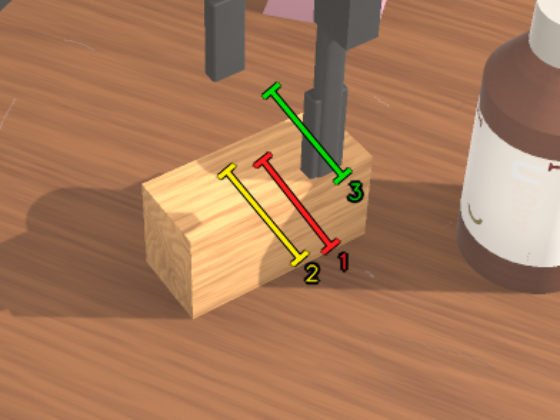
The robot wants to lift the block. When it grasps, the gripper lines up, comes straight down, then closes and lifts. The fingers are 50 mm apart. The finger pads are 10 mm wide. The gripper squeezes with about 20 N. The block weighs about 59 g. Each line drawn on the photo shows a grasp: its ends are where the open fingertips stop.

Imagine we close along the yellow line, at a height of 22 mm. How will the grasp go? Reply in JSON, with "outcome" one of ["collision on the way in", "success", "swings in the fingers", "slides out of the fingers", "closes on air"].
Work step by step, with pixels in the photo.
Open fingertips: (226, 171) and (299, 258)
Way in: clear.
The fingers overlap it by 18 mm from their tips.
Width at the pads: 32 mm
Once gripped, the pads press on it head-on.
Weight: about 59 g
Center of mass: (257, 210), 1 mm horizontally from the middle of where it's gripped
The pads can hold that.
Answer: {"outcome": "success"}
